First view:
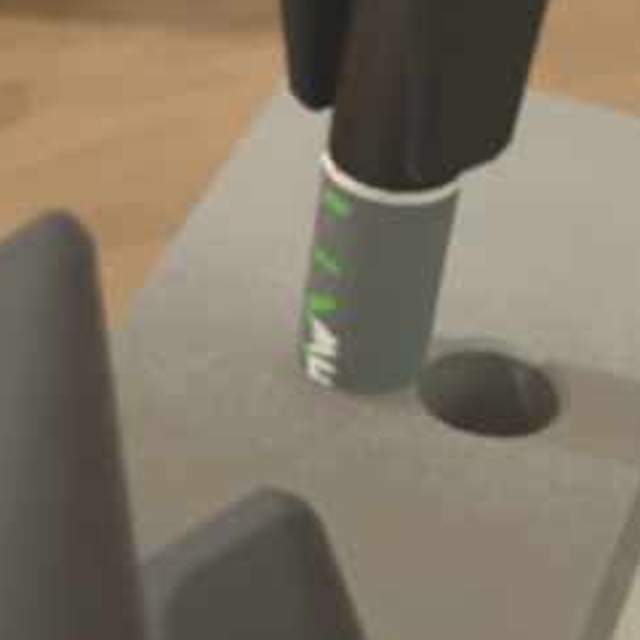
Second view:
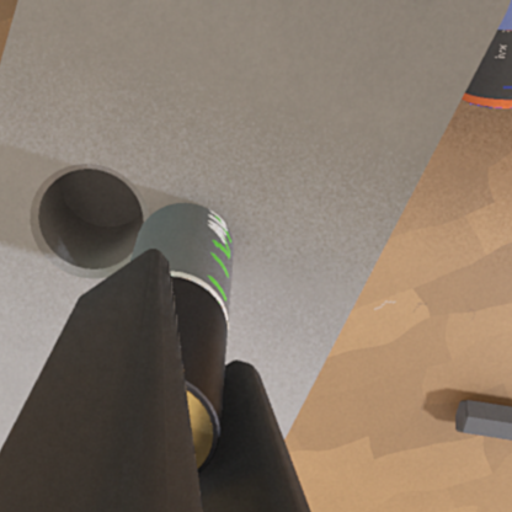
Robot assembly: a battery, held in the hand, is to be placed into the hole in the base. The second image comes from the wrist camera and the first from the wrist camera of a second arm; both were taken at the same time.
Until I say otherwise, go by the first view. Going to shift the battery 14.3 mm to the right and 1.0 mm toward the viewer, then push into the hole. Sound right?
Yes. It's already straight, so go ahead.
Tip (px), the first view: [360, 356]
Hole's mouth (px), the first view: [489, 386]
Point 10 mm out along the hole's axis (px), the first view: [504, 312]
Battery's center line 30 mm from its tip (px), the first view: [400, 121]
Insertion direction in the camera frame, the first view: [-0.04, 0.75, 0.66]
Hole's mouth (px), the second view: [89, 222]
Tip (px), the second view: [185, 248]
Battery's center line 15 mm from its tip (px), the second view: [176, 291]
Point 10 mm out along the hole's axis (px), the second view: [79, 248]
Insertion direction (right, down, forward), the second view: [0.09, -0.48, 0.88]
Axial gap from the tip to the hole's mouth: 0.3 mm
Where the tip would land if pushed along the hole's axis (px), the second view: [185, 247]
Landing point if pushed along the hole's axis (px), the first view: [359, 358]

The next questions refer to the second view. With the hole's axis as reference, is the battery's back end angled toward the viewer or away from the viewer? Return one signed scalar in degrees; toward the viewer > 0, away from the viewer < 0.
-1

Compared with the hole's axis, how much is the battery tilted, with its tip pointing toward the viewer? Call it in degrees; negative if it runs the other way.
1
